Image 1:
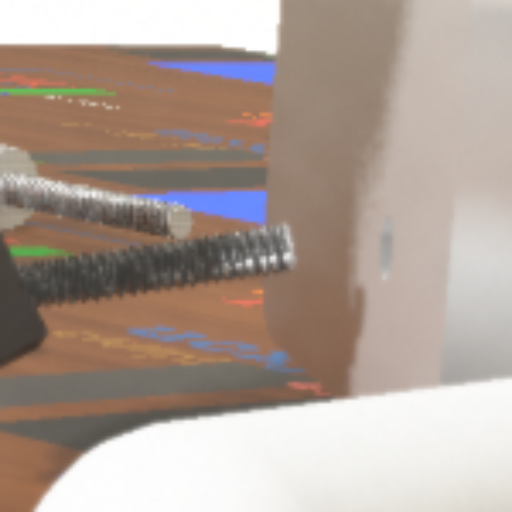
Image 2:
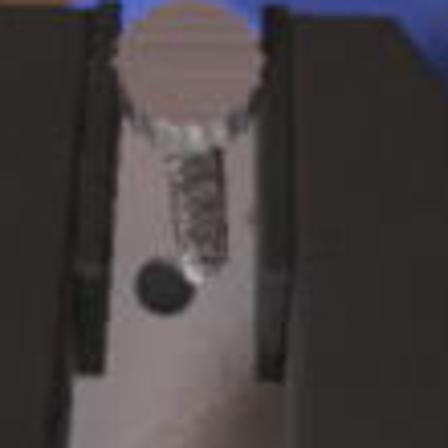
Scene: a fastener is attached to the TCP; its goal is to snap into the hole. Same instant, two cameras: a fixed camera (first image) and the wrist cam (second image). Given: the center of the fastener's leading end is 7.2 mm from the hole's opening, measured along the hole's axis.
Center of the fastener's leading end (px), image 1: (288, 247)
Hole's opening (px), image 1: (386, 247)
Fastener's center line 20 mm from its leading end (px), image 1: (39, 284)
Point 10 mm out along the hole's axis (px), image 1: (260, 239)
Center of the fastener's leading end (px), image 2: (203, 260)
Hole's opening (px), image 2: (165, 286)
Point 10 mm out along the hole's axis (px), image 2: (165, 262)
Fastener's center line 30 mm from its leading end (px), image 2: (190, 82)
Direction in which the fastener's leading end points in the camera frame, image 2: [0.04, 0.44, 0.90]
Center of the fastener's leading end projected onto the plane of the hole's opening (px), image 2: (202, 277)
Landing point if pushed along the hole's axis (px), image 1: (378, 253)
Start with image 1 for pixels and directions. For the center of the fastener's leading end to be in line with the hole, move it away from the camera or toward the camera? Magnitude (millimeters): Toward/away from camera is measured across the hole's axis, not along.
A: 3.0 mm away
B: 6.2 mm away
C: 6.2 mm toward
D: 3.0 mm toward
D
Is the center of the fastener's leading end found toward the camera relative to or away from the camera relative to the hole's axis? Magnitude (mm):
Away, 3.0 mm
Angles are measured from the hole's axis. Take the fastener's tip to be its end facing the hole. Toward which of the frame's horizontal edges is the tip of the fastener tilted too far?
Toward the top edge
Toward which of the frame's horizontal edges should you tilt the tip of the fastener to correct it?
Toward the bottom edge
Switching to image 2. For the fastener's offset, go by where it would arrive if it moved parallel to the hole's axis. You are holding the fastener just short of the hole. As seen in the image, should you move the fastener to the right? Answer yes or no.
No
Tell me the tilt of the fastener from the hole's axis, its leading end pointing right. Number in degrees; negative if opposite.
+3
